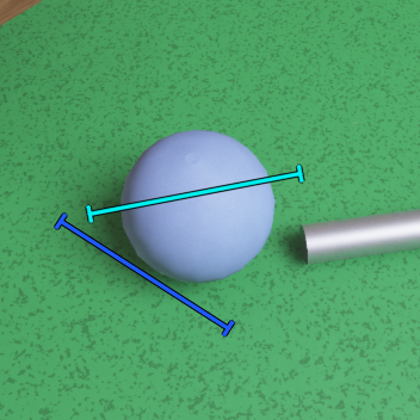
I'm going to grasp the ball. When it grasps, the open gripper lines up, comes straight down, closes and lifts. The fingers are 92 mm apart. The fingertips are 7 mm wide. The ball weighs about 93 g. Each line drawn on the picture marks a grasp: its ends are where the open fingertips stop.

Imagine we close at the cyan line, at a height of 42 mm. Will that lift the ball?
Yes
